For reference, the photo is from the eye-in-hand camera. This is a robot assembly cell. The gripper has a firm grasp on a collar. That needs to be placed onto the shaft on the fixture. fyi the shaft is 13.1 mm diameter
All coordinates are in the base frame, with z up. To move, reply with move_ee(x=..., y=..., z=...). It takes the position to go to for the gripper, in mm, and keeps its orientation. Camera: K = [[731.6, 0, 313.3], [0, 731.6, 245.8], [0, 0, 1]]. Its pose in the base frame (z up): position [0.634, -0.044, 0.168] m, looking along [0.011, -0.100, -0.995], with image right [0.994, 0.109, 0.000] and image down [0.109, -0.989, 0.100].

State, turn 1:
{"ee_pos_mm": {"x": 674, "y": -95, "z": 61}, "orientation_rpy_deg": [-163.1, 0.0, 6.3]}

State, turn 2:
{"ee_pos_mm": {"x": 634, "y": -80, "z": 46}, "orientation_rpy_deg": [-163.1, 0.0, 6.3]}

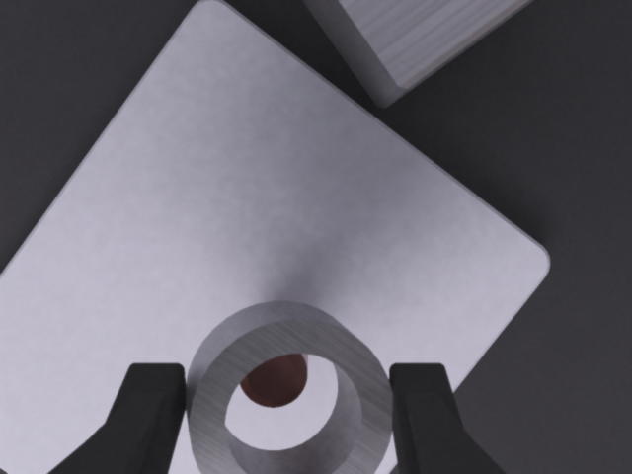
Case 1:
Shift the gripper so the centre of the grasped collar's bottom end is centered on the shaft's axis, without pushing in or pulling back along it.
move_ee(x=633, y=-79, z=46)
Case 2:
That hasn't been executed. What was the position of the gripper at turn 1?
{"x": 674, "y": -95, "z": 61}
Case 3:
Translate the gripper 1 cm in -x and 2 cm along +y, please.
move_ee(x=624, y=-60, z=46)
